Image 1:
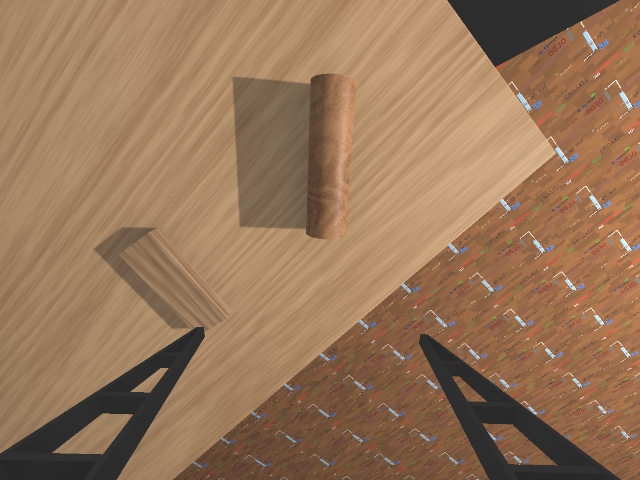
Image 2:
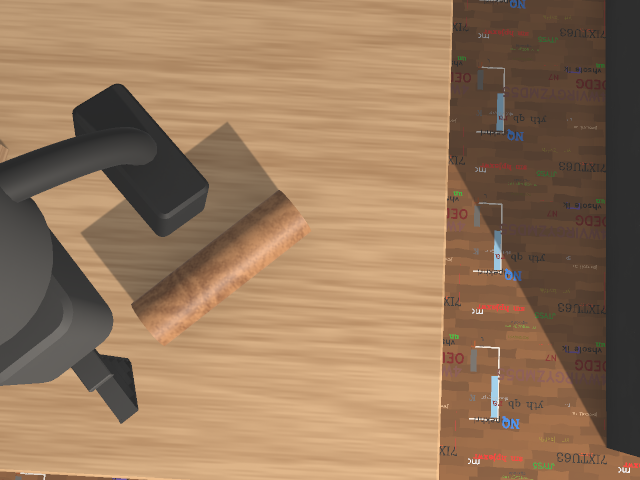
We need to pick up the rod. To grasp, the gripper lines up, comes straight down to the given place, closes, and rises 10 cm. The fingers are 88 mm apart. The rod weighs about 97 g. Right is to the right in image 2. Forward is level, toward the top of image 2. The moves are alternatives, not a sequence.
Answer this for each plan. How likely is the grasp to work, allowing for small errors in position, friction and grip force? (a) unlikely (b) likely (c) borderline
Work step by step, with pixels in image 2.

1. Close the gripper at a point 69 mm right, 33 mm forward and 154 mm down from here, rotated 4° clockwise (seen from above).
Open fingertips: [203, 218] and [271, 317]
Their height above the table: 25 mm
Way in: clear.
The fingers overlap it by 14 mm from their tips.
Width at the pads: 36 mm
Once gripped, the pads press on it about 15° from head-on.
Weight: about 97 g
Center of mass: [222, 267], 9 mm horizontally from the middle of where it's gripped
The pads can hold that.
Answer: b

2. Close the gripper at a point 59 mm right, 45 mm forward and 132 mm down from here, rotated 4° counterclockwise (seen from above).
Open fingertips: [179, 201] and [262, 292]
Their height above the table: 47 mm
Way in: clear.
Between the pads: nothing. They close 8 mm short of it.
Answer: a

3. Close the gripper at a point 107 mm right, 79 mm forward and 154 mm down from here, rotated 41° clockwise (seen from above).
Open fingertips: [287, 265] and [291, 147]
Their height above the table: 25 mm
Way in: clear.
The fingers overlap it by 14 mm from their tips.
They meet a corner or a slope.
That's too steep for friction to hold.
Answer: a
